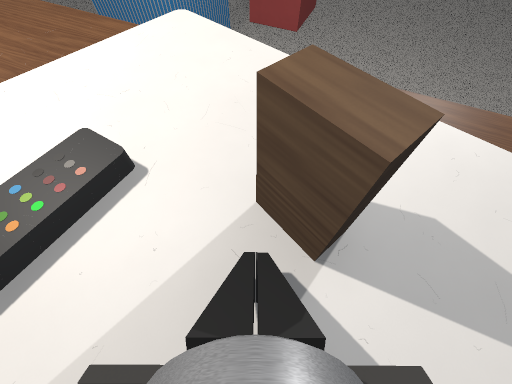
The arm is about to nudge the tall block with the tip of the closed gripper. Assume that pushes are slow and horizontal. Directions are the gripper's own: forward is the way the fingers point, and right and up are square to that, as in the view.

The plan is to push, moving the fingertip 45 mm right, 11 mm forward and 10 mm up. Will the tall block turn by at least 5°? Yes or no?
Yes

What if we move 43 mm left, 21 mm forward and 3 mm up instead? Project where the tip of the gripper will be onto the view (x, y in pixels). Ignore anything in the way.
[191, 240]

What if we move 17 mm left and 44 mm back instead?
[212, 328]
